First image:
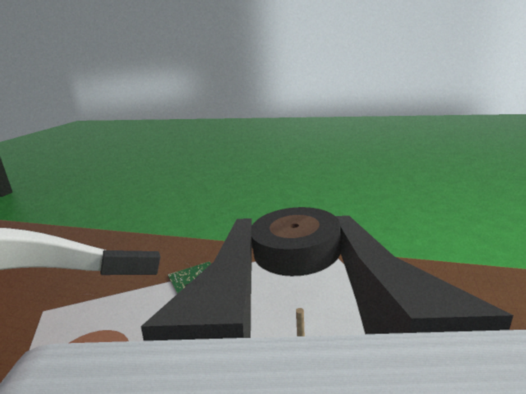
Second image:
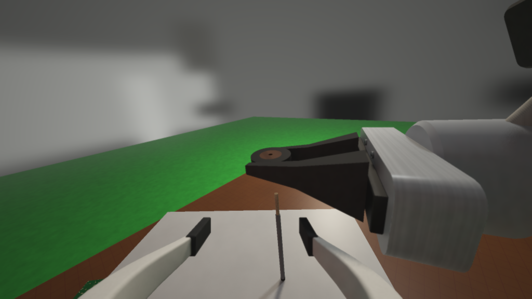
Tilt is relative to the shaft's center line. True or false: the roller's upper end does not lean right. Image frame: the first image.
true
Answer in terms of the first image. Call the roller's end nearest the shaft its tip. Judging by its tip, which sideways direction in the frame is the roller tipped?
Right
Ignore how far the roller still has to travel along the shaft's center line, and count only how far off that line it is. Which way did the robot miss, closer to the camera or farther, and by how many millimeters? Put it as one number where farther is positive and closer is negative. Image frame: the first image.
+2.4 mm
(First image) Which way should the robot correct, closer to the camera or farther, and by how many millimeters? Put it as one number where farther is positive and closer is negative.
-2.4 mm
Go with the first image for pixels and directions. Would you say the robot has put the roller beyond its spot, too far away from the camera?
Yes
